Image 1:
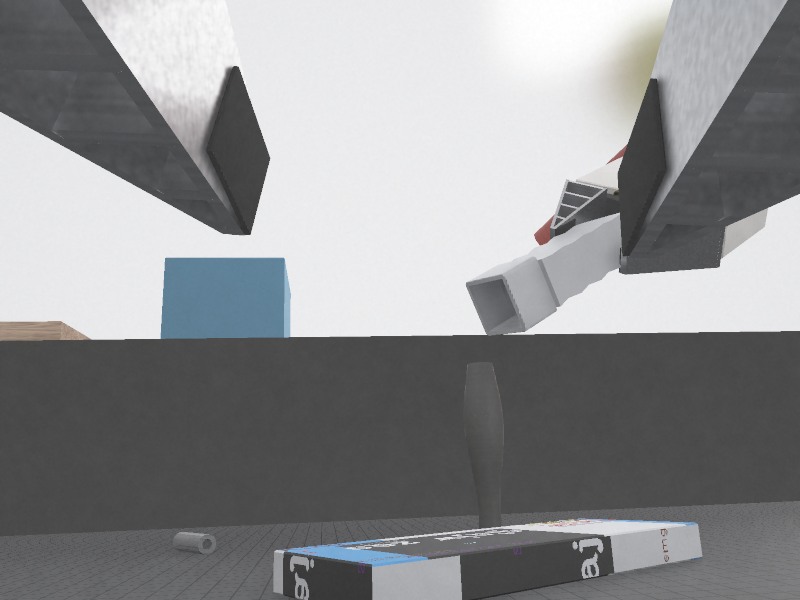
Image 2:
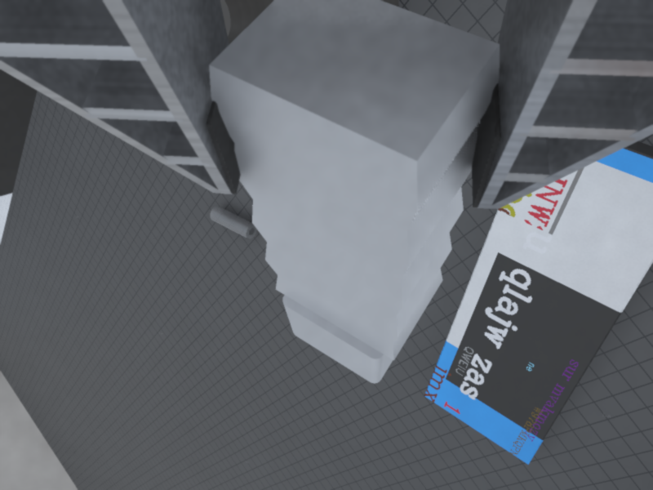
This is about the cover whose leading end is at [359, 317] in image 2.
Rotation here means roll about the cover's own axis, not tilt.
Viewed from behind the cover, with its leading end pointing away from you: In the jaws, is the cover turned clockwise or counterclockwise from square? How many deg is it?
clockwise, 27°

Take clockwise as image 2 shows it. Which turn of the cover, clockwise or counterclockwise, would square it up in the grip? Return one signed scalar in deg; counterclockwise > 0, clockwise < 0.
27

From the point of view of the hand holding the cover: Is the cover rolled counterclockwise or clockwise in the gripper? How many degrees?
clockwise, 27°

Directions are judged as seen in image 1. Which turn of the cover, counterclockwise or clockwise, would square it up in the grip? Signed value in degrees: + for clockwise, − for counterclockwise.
27
